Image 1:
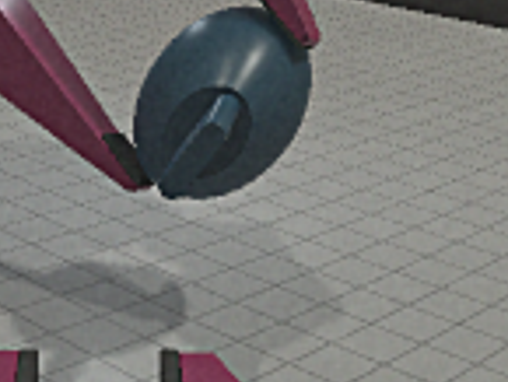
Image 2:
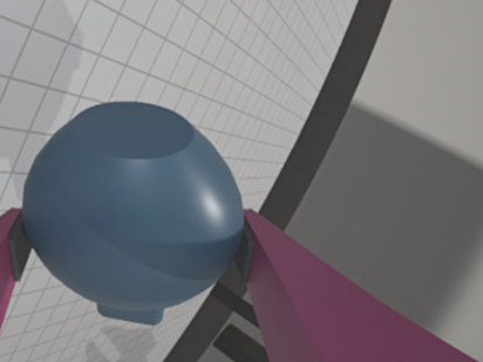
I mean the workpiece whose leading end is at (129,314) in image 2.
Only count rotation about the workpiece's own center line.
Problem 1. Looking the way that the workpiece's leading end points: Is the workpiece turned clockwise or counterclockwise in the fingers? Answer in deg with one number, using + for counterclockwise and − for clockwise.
-11

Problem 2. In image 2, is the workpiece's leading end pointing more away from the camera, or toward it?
away

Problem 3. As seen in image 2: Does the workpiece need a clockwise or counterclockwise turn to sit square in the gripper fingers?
counterclockwise

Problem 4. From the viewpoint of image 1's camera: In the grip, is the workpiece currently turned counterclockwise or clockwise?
counterclockwise

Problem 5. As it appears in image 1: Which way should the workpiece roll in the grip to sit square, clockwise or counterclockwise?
clockwise
